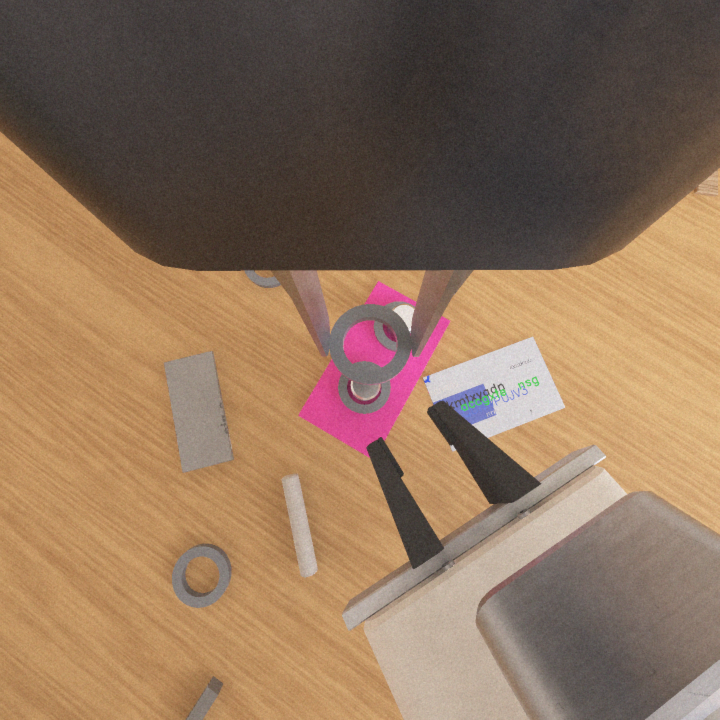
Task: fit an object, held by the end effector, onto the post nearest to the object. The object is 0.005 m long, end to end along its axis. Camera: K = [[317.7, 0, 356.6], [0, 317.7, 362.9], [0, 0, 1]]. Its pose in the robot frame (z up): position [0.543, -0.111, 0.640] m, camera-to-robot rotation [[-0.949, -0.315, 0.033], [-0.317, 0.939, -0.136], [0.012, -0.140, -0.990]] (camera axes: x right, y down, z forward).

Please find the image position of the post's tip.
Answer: (365,384)

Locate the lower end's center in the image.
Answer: (370,345)

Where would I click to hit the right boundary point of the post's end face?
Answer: (378,384)

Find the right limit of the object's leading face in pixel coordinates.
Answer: (410,345)

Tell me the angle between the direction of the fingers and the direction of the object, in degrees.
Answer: 6°

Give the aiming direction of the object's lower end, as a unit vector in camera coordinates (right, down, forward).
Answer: [0.04, 0.19, 0.98]

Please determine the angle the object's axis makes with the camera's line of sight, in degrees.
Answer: 14°

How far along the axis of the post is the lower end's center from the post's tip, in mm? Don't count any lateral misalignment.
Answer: Hard to tell when looking along the axis: probably 44 to 65 mm. A side view would help.

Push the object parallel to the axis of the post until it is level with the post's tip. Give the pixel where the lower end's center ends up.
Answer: (365,362)

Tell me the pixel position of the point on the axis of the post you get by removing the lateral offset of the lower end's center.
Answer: (370,375)

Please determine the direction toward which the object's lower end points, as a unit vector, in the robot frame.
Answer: [-0.06, 0.03, -1.00]

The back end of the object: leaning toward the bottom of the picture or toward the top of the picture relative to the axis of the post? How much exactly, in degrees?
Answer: Hard to tell from this view: somewhere between 29° up and 2° down. A closer look or another angle would help.

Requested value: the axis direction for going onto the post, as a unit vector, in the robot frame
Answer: [0.00, 0.00, -1.00]

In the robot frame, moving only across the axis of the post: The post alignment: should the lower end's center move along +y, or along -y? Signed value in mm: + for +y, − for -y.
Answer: 12.9

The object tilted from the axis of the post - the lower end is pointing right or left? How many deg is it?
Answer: Hard to tell from this view: somewhere between 2° left and 28° right. A closer look or another angle would help.

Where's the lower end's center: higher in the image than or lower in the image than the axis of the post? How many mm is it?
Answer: higher, 13.6 mm

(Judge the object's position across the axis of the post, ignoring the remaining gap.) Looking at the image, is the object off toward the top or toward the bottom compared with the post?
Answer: It's off toward the top of the image.

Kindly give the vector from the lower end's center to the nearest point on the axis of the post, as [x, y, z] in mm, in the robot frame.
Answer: [-4.4, 12.9, 0.0]
